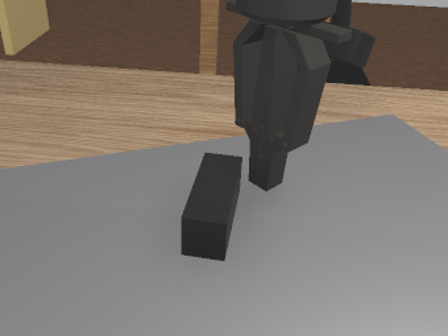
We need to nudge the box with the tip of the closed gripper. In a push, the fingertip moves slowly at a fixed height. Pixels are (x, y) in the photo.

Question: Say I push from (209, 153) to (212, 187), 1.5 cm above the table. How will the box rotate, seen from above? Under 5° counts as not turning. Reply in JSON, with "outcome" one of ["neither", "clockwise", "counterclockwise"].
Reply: {"outcome": "neither"}
